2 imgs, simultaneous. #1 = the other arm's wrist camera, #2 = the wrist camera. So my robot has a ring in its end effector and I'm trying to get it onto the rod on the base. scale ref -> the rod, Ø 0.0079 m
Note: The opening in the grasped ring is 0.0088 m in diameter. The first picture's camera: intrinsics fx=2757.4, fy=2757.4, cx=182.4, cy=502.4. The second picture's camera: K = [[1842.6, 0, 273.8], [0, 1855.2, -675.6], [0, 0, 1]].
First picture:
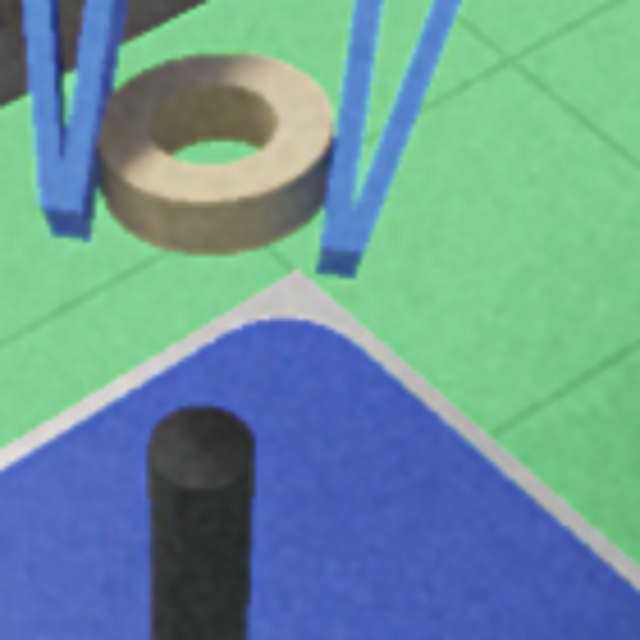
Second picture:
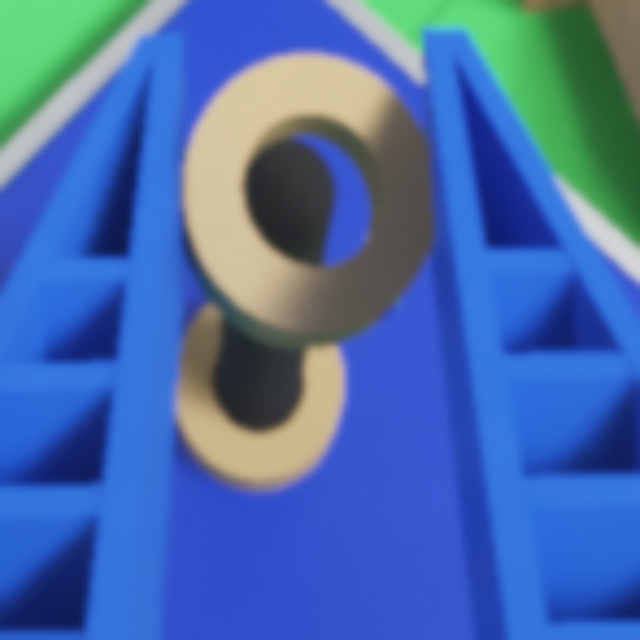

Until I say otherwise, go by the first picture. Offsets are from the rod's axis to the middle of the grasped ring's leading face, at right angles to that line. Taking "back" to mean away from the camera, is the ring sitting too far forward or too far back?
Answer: too far back
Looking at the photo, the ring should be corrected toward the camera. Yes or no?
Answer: Yes
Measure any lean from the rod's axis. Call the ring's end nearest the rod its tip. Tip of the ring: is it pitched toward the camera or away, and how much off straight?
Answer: Toward, 6°
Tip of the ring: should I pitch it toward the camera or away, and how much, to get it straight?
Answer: Away, 6°
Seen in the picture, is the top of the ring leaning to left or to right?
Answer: left
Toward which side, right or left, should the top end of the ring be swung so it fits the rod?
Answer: right
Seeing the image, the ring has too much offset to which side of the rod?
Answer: The right
